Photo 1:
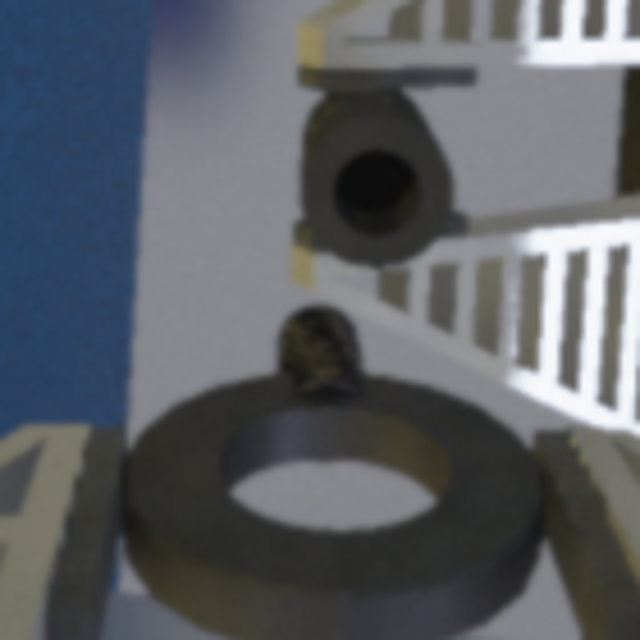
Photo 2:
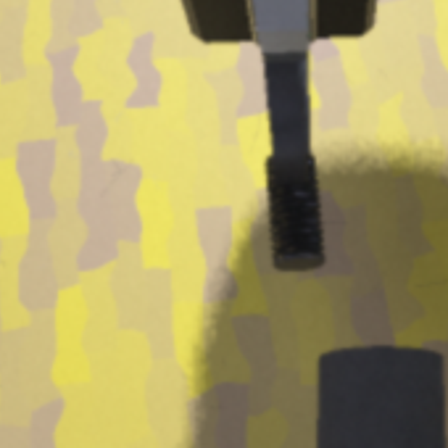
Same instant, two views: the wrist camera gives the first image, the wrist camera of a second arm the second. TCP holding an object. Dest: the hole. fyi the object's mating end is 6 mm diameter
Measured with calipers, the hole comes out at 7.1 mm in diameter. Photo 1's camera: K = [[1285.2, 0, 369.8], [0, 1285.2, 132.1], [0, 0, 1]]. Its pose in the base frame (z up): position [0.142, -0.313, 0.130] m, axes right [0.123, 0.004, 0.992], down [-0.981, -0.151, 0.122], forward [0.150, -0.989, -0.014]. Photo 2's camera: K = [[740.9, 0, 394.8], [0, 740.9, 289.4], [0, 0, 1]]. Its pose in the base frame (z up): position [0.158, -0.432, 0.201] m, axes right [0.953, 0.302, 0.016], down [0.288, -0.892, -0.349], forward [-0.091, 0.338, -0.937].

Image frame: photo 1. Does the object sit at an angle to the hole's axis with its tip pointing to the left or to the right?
left
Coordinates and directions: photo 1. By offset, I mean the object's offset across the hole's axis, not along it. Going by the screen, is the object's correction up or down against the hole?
The correction is up on the screen.
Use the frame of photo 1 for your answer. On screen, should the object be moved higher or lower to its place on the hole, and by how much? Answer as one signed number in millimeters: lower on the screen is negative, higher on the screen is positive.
+8 mm
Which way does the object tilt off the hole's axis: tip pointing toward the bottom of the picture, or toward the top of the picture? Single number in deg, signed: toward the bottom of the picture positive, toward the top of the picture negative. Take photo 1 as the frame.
-6
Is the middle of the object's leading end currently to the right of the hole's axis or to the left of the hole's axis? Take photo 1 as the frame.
left
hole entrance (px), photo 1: (377, 193)
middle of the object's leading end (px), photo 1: (317, 339)
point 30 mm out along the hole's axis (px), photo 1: (403, 308)
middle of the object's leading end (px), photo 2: (299, 265)
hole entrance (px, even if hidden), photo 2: (381, 358)
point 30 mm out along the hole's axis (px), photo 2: (380, 89)
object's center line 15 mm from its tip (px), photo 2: (288, 136)
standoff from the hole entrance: 11 mm
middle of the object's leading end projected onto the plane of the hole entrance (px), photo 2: (296, 365)
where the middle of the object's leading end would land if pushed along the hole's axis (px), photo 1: (317, 295)
